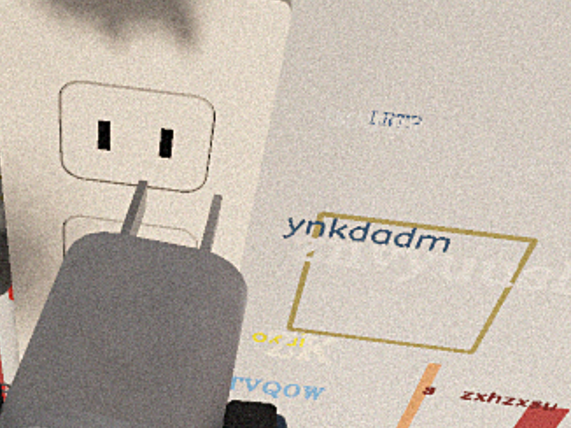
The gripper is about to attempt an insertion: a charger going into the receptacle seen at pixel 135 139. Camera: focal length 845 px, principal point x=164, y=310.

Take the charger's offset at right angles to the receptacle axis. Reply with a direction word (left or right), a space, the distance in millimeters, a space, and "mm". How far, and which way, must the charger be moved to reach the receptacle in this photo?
left 10 mm
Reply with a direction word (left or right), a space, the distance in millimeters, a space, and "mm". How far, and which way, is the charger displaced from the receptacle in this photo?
right 10 mm
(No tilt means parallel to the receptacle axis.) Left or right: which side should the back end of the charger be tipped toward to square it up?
Right
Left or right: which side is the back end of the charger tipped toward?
Left
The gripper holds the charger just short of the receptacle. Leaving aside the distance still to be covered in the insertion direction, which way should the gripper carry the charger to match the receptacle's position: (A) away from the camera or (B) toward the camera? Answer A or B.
A
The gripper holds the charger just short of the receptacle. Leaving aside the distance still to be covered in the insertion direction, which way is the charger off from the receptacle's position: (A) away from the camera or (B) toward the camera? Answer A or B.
B
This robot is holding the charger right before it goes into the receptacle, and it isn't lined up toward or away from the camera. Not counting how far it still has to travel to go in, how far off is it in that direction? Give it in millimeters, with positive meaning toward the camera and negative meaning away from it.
+13 mm
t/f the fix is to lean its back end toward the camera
false
